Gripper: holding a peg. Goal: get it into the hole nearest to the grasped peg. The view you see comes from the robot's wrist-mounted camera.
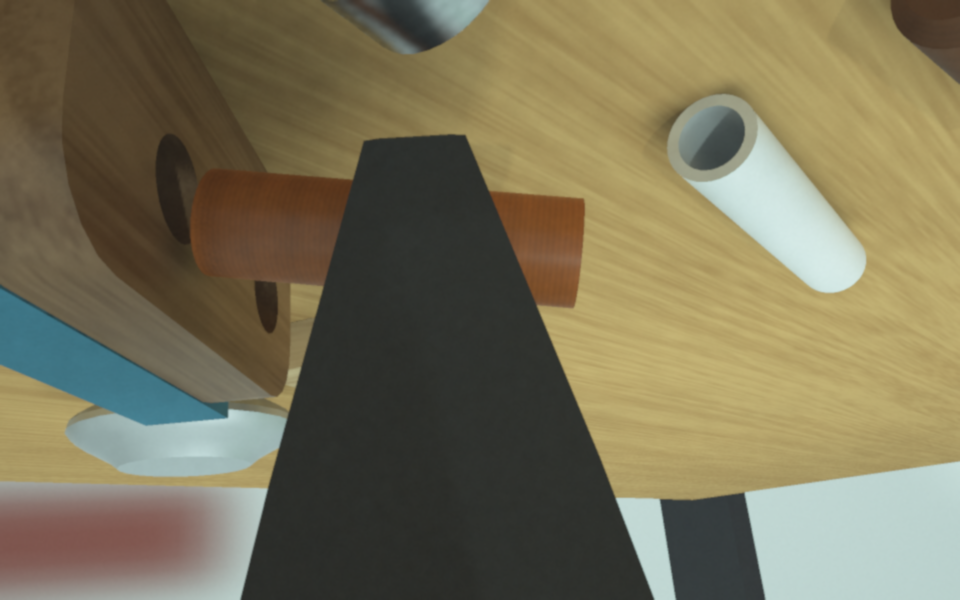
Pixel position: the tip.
[213, 222]
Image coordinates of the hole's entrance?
[179, 189]
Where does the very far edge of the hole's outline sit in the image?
[198, 189]
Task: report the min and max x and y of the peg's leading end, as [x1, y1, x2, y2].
[190, 168, 234, 275]
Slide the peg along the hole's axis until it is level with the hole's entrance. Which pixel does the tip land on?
[185, 225]
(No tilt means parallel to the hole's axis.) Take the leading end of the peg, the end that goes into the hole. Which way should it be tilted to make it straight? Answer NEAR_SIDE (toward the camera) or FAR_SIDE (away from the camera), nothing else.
NEAR_SIDE
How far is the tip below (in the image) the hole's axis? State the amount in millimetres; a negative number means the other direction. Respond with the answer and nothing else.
3.4
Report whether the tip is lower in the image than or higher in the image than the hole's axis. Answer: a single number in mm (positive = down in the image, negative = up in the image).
3.4
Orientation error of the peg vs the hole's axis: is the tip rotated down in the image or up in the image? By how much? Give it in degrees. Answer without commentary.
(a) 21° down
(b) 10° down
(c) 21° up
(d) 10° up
d
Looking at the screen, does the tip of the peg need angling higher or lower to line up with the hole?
Lower
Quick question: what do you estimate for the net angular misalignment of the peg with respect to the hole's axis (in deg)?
11
